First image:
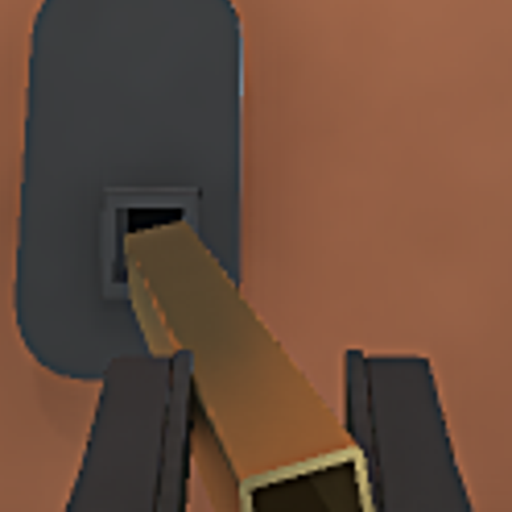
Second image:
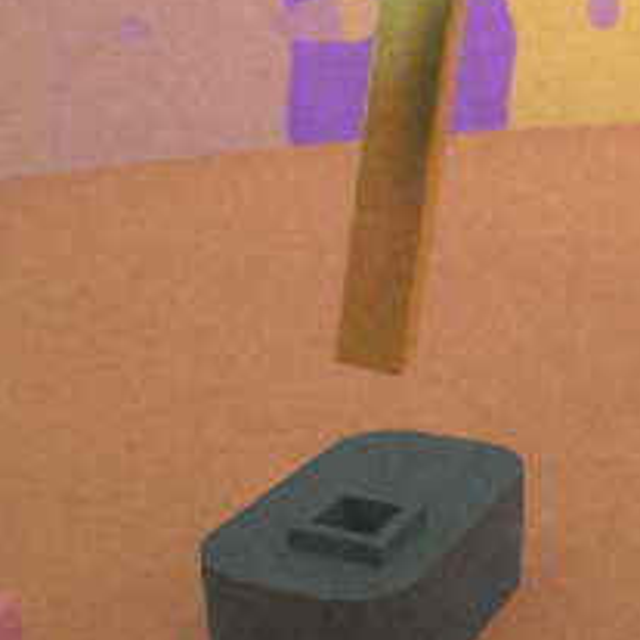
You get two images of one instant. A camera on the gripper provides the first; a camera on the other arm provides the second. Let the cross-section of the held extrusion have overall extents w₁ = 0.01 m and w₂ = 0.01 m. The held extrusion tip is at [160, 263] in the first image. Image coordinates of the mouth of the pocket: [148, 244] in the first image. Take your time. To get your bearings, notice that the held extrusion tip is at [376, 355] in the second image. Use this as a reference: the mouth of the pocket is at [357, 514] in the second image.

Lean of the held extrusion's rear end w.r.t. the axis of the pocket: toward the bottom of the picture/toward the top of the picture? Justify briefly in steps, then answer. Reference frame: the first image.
Tip at [160, 263]
50 mm back along its center line: [208, 349]
If it were straight, that would be at [123, 321]
The difference has a component of 29.8 px toward the bottom of the picture
At about 10.07 px/mm, that's 29.8 / 10.07 = 3.0 mm
Its rear end leans asin(3.0 / 50) = 3° that way, so its tip points toward the top of the picture
=> Down
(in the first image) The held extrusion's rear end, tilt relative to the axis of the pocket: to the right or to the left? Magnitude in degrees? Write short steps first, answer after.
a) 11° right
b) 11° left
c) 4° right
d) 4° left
Tip at [160, 263]
50 mm back along its center line: [208, 349]
If it were straight, that would be at [123, 321]
The difference has a component of 84.5 px to the right
At about 8.64 px/mm, that's 84.5 / 8.64 = 9.8 mm
Its rear end leans asin(9.8 / 50) = 11° that way, so its tip points to the left
=> a
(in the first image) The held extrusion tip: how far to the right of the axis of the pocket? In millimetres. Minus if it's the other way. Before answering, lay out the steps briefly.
Tip at [160, 263], pocket at [148, 244]
Gap along the axis ≈ 26.5 mm
Pushed straight in, it lands at [173, 243]
Its miss has a component of 24.7 px to the right
Scale that way ≈ 5.89 px/mm
Offset = 24.7 / 5.89 = 4.2 mm
=> 4.2
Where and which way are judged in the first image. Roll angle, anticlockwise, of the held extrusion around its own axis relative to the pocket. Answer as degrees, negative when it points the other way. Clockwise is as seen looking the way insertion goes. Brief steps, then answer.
Across its tip, its midline runs from [127, 272] to [192, 255]
Matched to the pocket, that would run from [127, 264] to [193, 262]
So it's rolled about 11° anticlockwise
=> 11
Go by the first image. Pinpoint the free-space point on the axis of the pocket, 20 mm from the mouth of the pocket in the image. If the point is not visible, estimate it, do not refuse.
[136, 260]
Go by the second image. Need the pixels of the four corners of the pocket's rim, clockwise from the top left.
[308, 522], [343, 494], [405, 506], [373, 535]
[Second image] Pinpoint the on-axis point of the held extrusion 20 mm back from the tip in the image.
[393, 228]
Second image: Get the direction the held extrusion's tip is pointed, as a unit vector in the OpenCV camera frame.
[-0.14, 0.86, 0.49]
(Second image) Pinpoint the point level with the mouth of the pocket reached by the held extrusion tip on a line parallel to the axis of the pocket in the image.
[382, 518]
